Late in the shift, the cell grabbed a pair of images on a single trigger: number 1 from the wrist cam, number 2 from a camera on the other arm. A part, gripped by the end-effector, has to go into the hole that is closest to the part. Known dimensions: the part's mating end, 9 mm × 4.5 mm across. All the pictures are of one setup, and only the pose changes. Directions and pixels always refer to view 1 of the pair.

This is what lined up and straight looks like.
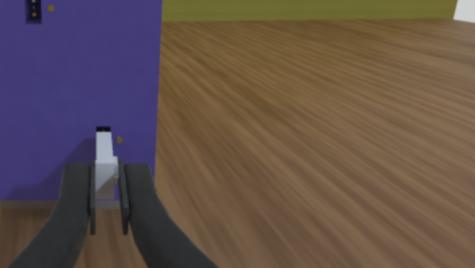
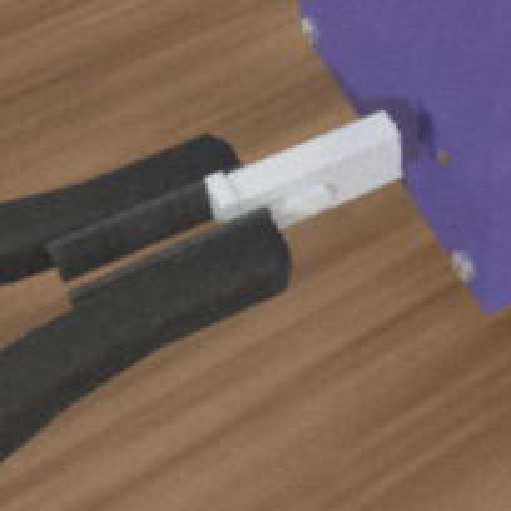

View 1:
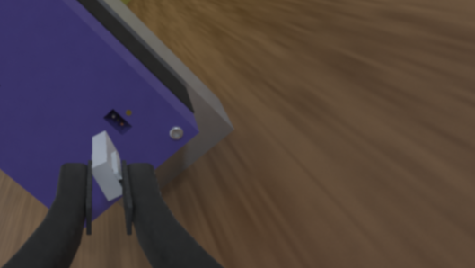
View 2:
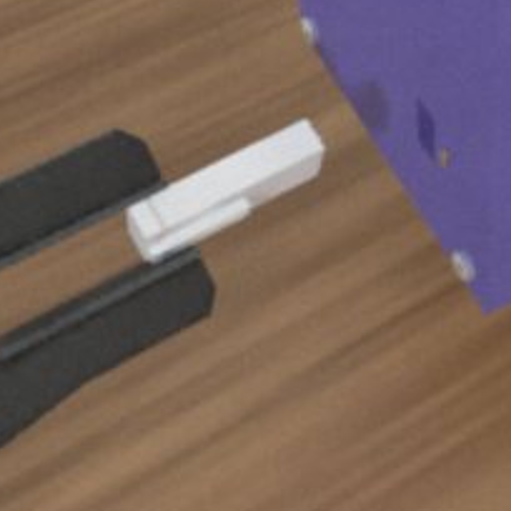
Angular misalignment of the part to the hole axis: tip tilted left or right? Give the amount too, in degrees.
Left, 3°
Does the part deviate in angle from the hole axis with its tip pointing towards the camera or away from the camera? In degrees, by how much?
Away, 4°
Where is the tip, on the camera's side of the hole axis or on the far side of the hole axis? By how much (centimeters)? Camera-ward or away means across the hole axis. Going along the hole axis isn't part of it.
Far side, 0.18 cm
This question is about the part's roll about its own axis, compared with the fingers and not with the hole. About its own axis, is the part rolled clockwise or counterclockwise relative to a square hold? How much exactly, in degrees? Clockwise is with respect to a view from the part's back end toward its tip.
Counterclockwise, 28°
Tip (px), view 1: [105, 145]
